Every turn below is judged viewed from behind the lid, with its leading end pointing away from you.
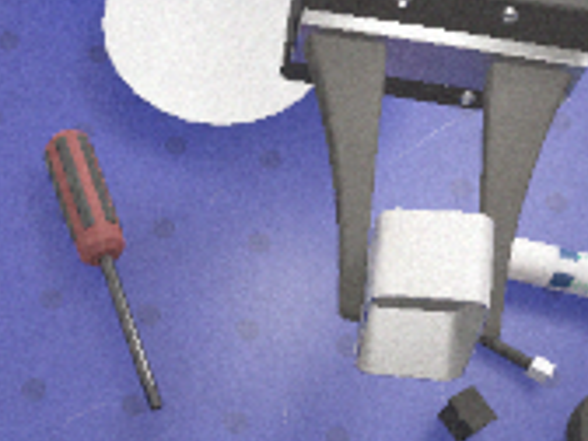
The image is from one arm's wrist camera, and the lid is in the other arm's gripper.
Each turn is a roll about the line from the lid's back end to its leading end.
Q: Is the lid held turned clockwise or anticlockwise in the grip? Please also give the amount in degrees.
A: clockwise, 9.6 degrees
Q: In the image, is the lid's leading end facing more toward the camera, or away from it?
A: toward
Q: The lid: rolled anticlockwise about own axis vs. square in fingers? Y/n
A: no
